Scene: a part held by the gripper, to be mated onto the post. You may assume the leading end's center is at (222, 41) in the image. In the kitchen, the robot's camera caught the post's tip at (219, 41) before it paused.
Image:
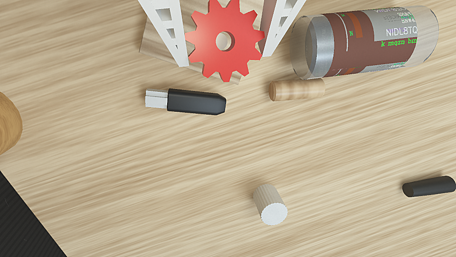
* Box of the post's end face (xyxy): [211, 33, 227, 49]
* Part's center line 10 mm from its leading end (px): (225, 41)
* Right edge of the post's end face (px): (227, 41)
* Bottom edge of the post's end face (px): (219, 49)

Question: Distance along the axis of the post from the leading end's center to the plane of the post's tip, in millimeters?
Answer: Can't tell exactly when looking along the axis: roughly 1 to 16 mm. A side view would settle it.
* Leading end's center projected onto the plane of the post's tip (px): (219, 39)
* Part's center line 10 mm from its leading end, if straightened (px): (225, 42)

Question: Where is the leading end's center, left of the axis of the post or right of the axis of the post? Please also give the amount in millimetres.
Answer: 0.1 mm left

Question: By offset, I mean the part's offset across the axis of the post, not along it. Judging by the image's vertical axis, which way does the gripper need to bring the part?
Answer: Down

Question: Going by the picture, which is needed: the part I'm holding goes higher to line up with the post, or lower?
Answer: lower
